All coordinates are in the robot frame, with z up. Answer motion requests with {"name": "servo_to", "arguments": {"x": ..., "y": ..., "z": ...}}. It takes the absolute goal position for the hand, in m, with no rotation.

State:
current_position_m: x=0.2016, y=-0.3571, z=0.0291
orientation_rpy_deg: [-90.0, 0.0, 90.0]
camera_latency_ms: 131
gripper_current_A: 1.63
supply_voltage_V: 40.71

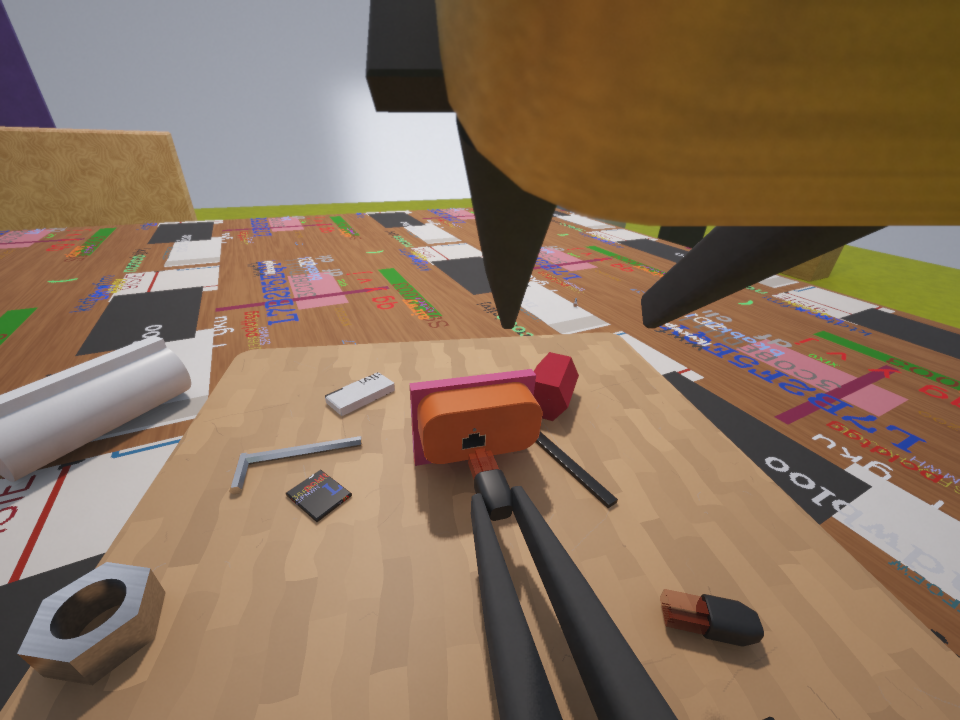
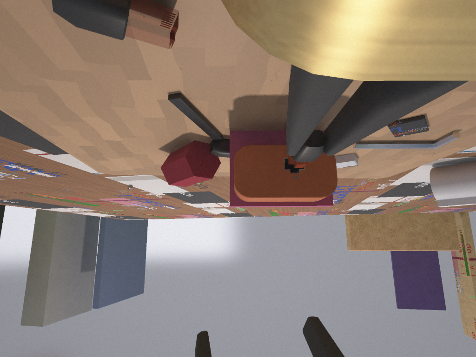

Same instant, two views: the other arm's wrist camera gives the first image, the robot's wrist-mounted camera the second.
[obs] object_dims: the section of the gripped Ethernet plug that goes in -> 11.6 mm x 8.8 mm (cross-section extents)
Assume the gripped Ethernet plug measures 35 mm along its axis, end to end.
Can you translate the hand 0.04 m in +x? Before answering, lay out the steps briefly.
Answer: Now at x=0.2016, y=-0.3571, z=0.0291
Move by x=0.0400, y=0.0000, z=0.0000
x: 0.2016 + 0.0400 = 0.2416
y: -0.3571 + 0.0000 = -0.3571
z: 0.0291 + 0.0000 = 0.0291
=> {"name": "servo_to", "arguments": {"x": 0.2416, "y": -0.3571, "z": 0.0291}}

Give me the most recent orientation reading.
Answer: [-90.0, 0.0, 90.0]
